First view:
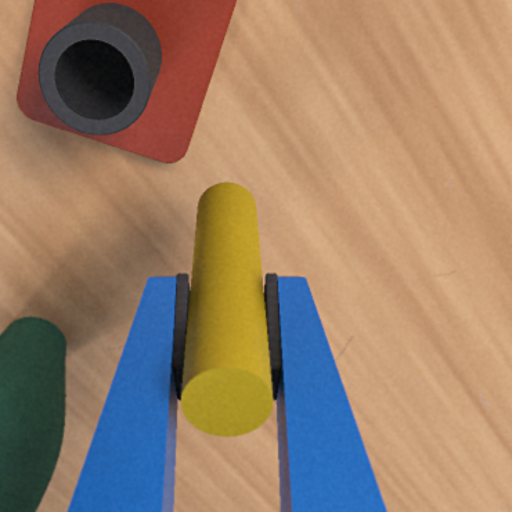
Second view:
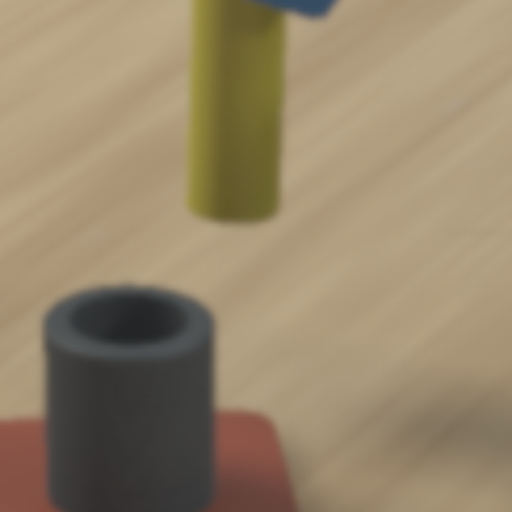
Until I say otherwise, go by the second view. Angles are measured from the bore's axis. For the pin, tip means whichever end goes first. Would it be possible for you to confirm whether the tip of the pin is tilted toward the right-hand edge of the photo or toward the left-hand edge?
It is tilted toward the left-hand edge.
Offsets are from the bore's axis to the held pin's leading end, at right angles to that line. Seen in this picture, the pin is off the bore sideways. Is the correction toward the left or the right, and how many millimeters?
Toward the left, 14.4 mm
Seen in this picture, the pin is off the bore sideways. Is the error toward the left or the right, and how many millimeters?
Toward the right, 14.4 mm
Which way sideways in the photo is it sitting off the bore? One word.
right
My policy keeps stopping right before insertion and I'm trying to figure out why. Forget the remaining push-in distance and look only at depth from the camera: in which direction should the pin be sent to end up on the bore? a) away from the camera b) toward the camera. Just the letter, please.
b
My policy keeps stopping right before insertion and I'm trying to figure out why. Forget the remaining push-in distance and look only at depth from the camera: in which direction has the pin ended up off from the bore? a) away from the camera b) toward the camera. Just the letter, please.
a
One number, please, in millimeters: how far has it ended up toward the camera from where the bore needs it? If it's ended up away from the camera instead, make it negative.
-37.0 mm
